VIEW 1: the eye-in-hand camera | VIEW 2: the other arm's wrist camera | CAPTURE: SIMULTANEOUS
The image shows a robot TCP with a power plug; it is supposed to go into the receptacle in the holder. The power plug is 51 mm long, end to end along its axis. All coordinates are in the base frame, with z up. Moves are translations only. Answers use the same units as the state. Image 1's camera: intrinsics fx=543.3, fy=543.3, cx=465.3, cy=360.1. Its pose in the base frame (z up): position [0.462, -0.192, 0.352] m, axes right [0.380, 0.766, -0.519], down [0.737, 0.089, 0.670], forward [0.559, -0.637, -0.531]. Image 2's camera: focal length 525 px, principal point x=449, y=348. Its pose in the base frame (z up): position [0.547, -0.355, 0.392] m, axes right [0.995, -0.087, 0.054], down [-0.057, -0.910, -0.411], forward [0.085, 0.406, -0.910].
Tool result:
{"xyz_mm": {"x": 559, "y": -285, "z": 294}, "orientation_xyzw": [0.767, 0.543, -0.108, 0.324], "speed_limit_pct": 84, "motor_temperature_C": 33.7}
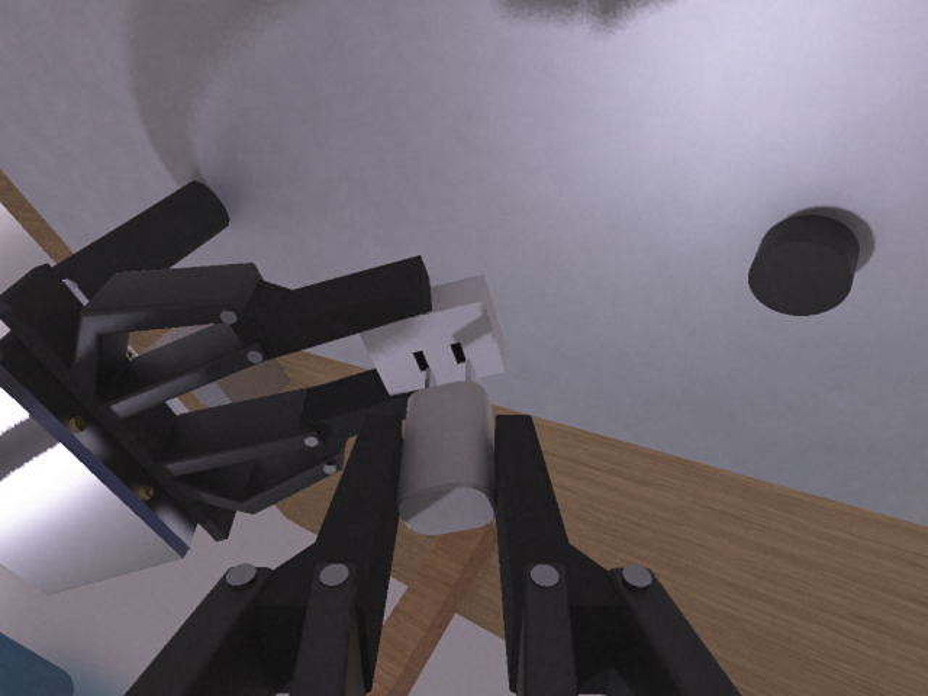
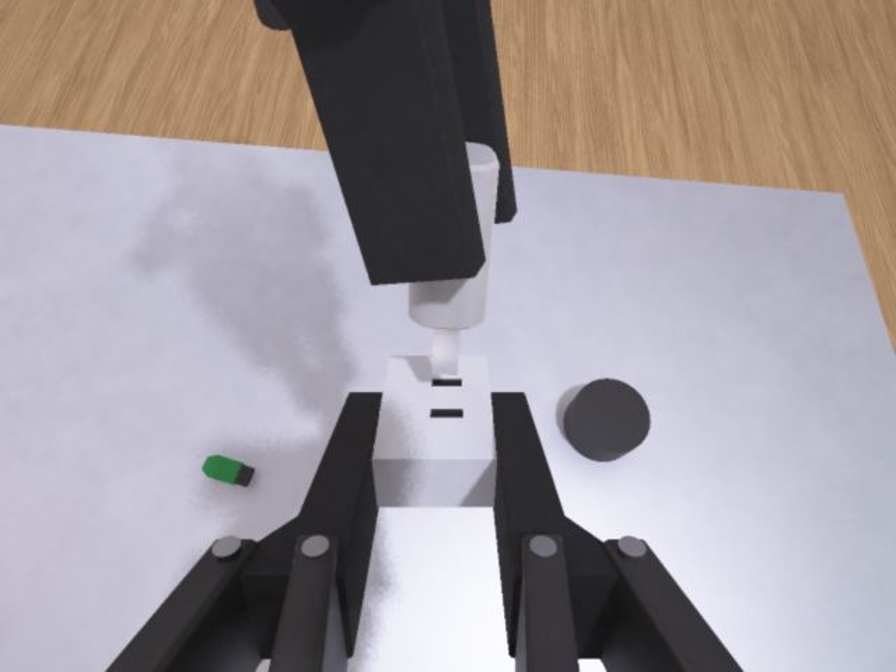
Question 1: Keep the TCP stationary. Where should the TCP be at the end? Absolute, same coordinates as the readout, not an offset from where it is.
{"x": 559, "y": -285, "z": 294}
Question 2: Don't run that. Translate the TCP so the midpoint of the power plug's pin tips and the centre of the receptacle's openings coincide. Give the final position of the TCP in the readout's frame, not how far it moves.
{"x": 559, "y": -294, "z": 289}
